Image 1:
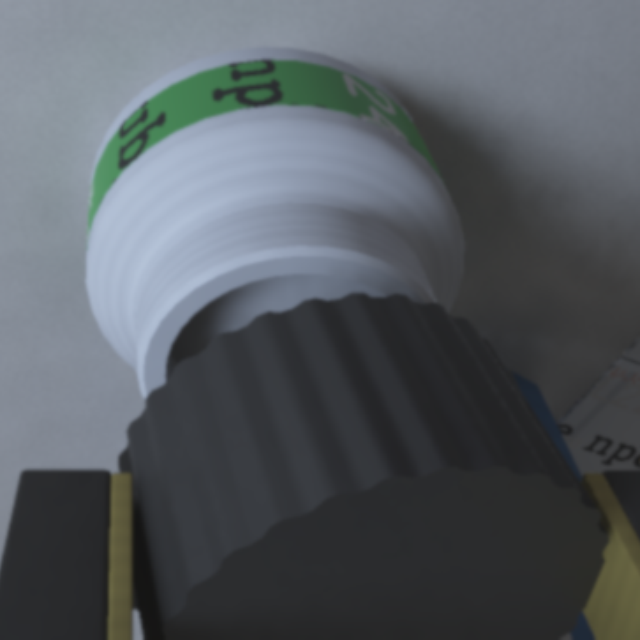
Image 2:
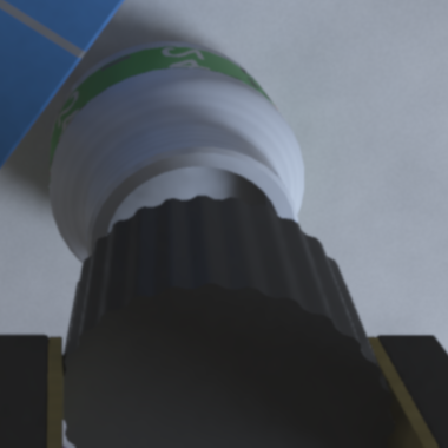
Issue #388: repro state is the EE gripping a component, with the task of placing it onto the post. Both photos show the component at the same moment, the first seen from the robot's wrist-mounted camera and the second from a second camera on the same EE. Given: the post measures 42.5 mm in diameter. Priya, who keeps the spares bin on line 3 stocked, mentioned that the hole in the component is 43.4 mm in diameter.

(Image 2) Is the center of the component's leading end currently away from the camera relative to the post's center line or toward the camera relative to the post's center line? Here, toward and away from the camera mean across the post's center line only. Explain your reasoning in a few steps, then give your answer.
Image 2: leading end at (208,311), post at (193,242)
Image 1: leading end at (314,441), post at (293,370)
Let g be the gap along the axis, d the offset away from image 2's camera, and s the offset to the right in image 2
s ≈ -1.2 mm
In image 2 it looks 11.6 mm out along the axis: 0.64 g + 0.76 d + 0.01 s = 11.6
In image 1 it looks 8.1 mm out along the axis: 0.76 g - 0.64 d + 0.06 s = 8.1
Solving: g = 13.8 mm, d = 3.6 mm
Final answer: Away
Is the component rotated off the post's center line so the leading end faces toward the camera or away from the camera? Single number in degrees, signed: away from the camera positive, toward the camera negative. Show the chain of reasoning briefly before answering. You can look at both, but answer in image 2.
If it were straight, the component would be seen about 46° from end-on
It's seen about 43° from end-on
Its rear end leans 46 - 43 = 3° toward the camera, so its leading end points away from the camera
Final answer: +3
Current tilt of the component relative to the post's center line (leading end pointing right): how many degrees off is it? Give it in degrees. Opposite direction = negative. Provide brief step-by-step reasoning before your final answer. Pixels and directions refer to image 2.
Leading end at (208,311)
20 mm back along its center line: (218,413)
If it were straight, that would be at (240,415)
The difference has a component of 20.6 px left
At about 6.79 px/mm, that's 20.6 / 6.79 = 3.0 mm
Its rear end leans asin(3.0 / 20) = 9° that way, so its leading end points right
Final answer: +9
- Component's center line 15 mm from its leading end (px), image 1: (362,567)
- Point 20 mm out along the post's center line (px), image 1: (321,512)
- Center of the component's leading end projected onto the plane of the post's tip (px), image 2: (192,258)
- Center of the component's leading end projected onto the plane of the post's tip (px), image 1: (295,350)
